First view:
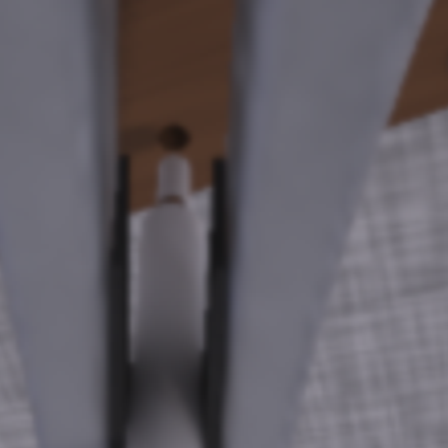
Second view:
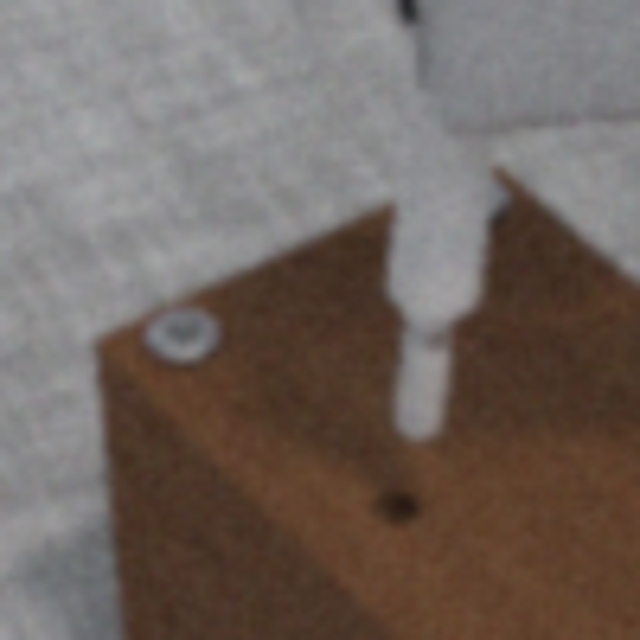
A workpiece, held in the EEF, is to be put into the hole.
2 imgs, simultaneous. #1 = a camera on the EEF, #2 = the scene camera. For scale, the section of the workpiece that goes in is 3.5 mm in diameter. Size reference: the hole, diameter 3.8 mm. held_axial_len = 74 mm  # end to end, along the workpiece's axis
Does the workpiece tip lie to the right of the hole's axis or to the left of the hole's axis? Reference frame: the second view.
right
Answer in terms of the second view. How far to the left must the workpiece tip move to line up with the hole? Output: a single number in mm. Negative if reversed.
+1.9
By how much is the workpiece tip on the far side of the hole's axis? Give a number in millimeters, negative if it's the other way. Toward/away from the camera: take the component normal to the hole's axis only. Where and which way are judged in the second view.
+0.2
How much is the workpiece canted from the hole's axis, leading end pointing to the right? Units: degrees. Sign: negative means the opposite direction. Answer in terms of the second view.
-6.9
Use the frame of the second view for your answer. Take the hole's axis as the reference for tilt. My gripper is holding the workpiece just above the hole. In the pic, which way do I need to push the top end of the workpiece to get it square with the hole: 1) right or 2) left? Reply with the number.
2
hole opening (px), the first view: (174,138)
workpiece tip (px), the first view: (174,168)
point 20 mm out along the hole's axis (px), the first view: (170,246)
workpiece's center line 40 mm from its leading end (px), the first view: (166,384)
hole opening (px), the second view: (396,506)
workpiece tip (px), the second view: (417,424)
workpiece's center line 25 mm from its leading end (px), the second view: (447,168)
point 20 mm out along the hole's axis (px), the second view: (388,312)
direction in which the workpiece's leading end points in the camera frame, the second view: [-0.05, 0.79, 0.61]
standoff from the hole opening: 8.4 mm
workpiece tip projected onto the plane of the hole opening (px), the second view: (420,503)
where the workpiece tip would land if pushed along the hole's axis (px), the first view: (175,125)
